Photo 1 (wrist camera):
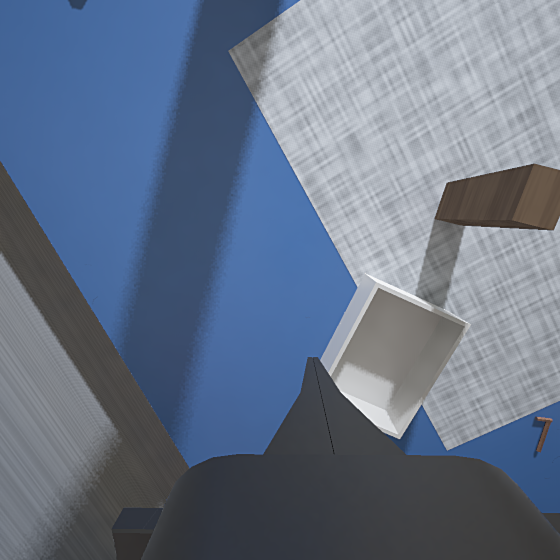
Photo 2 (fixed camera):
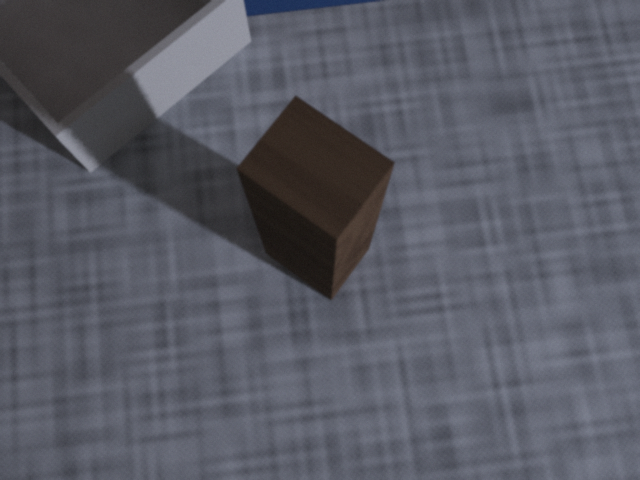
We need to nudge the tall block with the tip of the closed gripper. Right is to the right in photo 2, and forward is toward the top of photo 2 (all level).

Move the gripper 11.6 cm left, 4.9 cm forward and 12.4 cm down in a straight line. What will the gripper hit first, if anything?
Nothing
